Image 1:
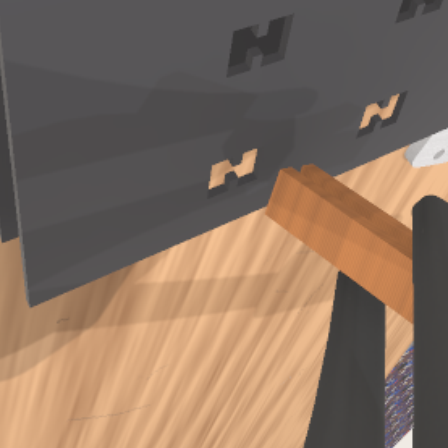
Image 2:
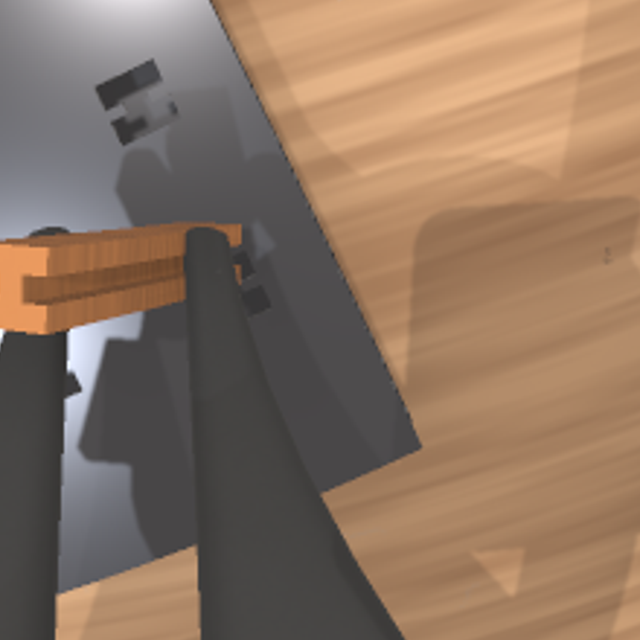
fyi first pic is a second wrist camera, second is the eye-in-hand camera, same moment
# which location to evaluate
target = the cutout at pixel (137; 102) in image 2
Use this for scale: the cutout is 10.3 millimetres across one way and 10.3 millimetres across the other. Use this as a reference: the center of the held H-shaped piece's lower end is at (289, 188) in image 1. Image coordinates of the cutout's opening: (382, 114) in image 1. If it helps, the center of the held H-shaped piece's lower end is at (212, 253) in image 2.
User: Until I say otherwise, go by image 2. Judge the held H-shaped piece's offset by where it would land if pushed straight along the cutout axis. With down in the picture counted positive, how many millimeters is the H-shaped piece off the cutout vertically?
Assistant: 22.3 mm
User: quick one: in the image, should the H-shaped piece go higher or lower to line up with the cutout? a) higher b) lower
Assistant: a
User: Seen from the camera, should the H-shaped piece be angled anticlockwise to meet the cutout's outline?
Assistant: Yes
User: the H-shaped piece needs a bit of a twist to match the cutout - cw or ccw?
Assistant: ccw
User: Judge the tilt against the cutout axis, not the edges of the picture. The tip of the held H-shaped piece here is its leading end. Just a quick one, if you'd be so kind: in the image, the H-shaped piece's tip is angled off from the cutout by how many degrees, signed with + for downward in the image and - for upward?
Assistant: +4°
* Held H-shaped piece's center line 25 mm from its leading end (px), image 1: (393, 262)
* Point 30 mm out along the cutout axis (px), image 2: (107, 107)
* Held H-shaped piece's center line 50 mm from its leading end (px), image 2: (35, 283)
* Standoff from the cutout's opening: 6.5 mm
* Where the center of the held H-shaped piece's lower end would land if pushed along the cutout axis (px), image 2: (214, 246)
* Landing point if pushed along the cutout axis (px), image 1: (271, 161)
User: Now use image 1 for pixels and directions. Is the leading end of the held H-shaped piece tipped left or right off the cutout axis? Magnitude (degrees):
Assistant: Left, 18 degrees
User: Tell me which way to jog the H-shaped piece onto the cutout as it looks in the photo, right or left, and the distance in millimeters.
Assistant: Right, 22.4 millimeters
